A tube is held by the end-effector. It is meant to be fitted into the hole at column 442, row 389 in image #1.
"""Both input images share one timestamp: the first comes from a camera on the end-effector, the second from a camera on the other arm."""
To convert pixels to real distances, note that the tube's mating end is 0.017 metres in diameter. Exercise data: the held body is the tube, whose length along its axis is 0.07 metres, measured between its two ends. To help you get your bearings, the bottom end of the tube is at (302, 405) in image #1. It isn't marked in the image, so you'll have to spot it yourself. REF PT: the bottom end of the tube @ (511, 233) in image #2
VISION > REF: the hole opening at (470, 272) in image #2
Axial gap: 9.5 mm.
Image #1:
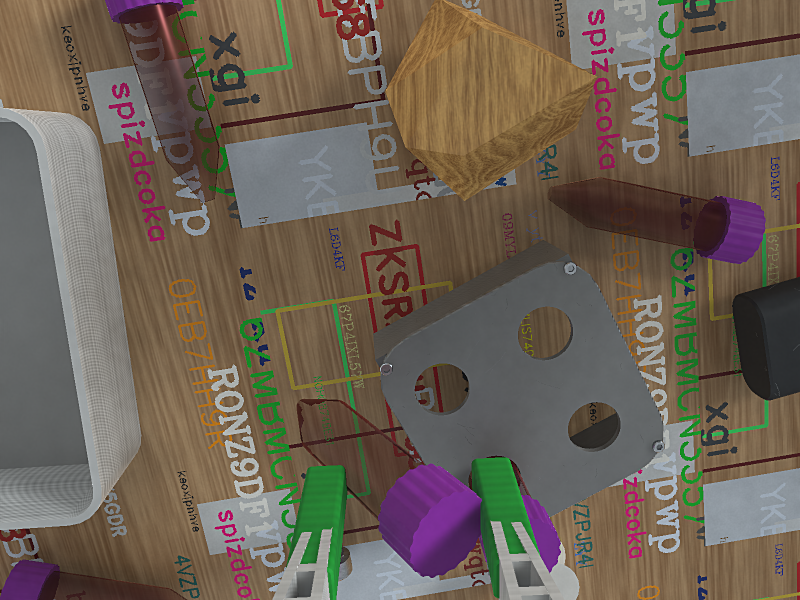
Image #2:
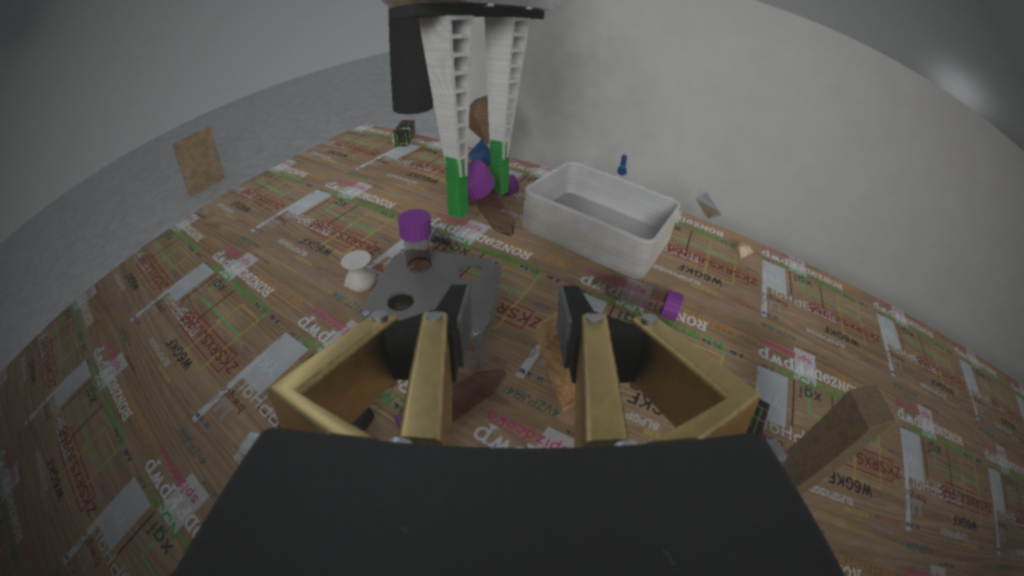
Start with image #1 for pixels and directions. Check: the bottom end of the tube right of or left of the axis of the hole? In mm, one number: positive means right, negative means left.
-43.5
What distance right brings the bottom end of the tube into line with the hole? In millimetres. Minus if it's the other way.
+43.5
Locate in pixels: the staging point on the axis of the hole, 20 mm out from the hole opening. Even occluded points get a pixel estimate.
(450, 415)
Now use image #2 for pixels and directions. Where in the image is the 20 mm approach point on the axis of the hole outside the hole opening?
(470, 248)
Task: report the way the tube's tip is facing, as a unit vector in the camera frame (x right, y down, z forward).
[0.35, 0.41, 0.85]
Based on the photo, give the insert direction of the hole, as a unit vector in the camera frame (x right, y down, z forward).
[-0.06, 0.74, 0.67]
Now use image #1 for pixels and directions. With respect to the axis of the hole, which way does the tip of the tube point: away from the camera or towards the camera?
Towards
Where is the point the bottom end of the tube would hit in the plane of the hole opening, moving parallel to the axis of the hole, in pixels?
(305, 393)
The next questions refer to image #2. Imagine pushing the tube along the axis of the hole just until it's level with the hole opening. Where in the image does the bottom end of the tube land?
(510, 244)
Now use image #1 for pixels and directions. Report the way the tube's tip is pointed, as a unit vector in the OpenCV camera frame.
[-0.57, -0.28, 0.77]
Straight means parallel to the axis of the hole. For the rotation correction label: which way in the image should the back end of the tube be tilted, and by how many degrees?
Left, 31.2°
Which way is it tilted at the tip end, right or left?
left
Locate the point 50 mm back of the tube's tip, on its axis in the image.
(397, 488)
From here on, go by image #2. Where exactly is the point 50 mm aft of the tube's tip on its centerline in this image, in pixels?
(483, 193)
